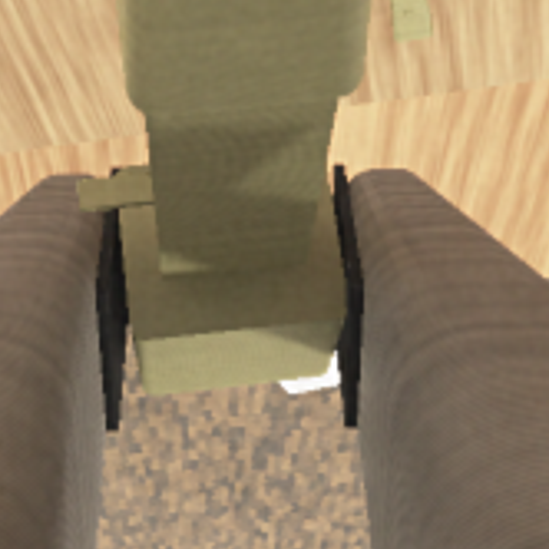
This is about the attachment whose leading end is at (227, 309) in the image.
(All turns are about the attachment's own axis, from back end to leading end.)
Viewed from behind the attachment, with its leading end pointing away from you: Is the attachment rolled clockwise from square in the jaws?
no
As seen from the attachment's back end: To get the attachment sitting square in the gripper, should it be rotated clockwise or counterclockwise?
clockwise
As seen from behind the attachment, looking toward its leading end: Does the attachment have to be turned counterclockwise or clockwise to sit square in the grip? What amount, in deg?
6° clockwise
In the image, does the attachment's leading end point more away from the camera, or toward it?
away
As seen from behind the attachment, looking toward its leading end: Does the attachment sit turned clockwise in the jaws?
no
